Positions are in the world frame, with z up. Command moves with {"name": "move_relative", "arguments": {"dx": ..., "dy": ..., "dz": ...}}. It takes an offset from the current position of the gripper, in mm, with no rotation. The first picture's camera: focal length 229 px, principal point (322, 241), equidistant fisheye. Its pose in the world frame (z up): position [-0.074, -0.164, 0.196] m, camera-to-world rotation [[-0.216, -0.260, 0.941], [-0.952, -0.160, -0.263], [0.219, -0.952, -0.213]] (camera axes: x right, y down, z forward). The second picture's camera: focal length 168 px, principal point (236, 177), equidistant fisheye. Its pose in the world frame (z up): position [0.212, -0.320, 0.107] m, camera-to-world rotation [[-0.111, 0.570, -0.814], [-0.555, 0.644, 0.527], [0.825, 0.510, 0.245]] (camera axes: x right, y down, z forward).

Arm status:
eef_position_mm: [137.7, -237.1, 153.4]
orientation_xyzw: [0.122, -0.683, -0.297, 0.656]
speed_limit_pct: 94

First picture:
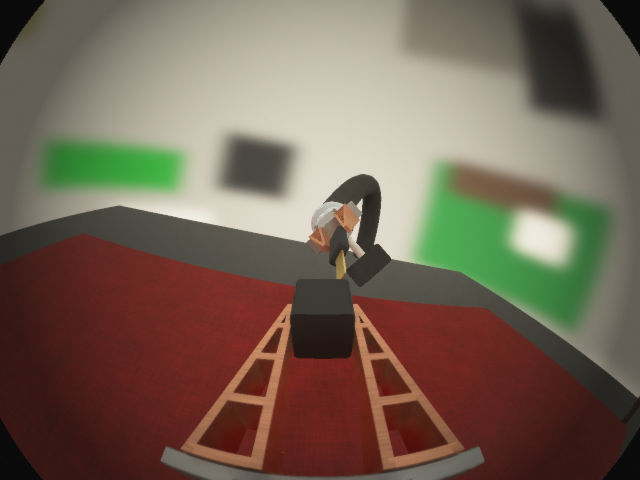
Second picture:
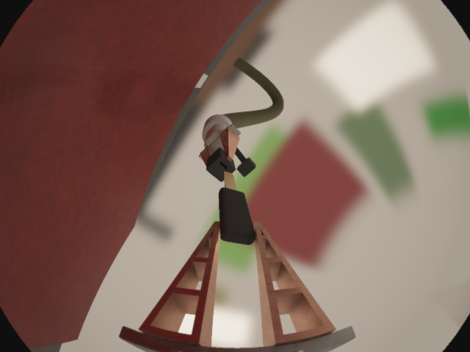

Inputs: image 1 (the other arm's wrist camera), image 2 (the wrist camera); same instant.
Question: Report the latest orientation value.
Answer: [0.122, -0.683, -0.297, 0.656]
